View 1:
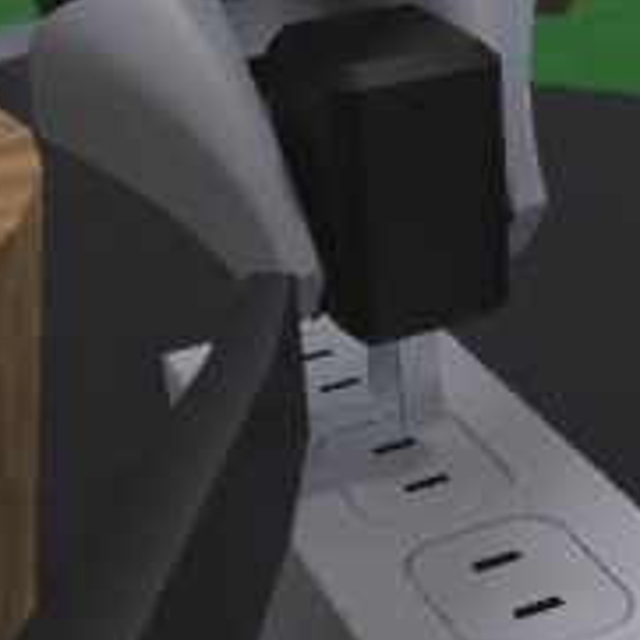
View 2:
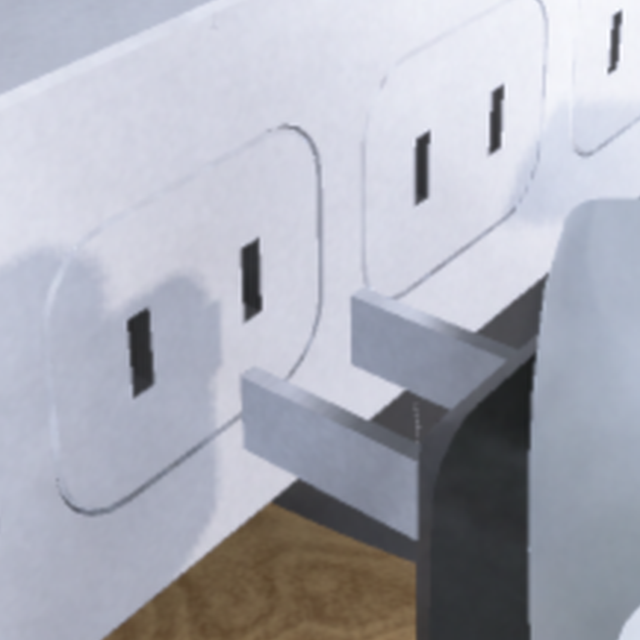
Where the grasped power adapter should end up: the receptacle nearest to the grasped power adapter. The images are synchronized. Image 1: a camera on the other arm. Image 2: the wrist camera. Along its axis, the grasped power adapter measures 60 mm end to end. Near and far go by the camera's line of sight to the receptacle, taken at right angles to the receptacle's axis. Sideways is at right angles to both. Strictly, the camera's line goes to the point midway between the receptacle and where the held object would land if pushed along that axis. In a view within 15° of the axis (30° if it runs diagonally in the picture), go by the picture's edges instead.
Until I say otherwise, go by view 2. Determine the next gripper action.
It's lined up and straight, so push it straight in.
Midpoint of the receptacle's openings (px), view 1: x=410, y=464
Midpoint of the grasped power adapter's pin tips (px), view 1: x=406, y=408
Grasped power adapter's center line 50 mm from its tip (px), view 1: x=383, y=97
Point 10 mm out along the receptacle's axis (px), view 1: x=405, y=409
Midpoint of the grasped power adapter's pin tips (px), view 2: x=301, y=363
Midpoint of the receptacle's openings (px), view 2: x=198, y=315
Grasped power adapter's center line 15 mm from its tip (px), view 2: x=478, y=445
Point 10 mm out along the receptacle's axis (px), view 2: x=299, y=363
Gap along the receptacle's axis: 10.2 mm
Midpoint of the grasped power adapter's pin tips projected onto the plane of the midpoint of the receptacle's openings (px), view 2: x=198, y=314
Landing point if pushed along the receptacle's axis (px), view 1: x=410, y=464
